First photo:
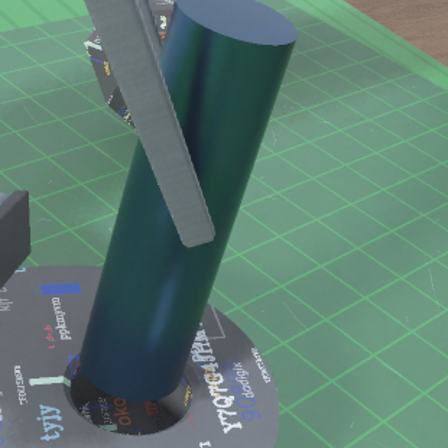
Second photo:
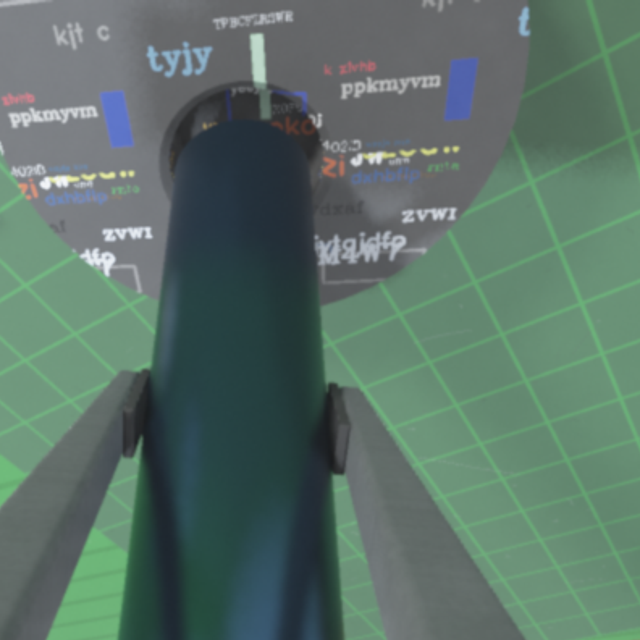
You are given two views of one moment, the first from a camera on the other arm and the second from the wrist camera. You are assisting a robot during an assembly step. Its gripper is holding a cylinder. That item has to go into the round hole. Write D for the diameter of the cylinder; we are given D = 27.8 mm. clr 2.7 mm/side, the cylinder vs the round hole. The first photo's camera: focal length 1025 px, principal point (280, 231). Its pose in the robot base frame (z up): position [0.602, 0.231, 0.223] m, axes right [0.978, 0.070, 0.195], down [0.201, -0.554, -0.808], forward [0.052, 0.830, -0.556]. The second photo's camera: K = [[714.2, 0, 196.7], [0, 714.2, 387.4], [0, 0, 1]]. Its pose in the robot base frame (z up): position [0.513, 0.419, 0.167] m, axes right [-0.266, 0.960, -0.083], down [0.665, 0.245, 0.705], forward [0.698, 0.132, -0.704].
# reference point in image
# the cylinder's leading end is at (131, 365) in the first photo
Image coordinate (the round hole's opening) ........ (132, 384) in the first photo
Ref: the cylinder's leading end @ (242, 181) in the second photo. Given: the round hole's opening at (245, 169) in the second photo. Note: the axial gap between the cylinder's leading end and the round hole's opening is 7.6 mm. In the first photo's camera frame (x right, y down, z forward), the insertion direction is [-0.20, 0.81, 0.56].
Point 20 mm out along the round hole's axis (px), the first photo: (141, 329)
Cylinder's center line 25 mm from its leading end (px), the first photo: (153, 291)
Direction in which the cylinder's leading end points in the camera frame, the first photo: [-0.30, 0.81, 0.50]
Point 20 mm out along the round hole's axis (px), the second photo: (241, 219)
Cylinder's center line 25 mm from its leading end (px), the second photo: (240, 263)
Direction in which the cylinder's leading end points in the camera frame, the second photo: [0.05, -0.78, 0.62]
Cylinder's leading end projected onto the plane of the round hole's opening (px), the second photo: (243, 163)
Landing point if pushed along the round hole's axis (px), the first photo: (127, 385)

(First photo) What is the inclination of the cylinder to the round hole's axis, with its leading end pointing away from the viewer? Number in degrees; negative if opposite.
-3

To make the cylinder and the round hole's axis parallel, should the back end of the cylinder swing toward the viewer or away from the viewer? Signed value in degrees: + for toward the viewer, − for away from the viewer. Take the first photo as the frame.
3

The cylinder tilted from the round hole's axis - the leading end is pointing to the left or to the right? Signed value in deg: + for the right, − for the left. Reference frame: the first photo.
-6

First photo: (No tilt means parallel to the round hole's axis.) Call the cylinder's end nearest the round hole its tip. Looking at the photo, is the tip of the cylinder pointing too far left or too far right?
It's pointing too far left.

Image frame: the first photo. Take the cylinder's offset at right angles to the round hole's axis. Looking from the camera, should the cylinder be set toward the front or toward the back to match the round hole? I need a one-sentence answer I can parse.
It should be set toward the back.

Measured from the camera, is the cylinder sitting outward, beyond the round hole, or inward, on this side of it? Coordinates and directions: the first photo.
Inward

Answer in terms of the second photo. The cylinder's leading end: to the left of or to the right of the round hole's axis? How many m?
0.001 m left

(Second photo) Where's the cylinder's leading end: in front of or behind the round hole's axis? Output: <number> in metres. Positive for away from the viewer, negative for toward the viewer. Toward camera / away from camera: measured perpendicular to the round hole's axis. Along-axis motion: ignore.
-0.001

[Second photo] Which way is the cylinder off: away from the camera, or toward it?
toward
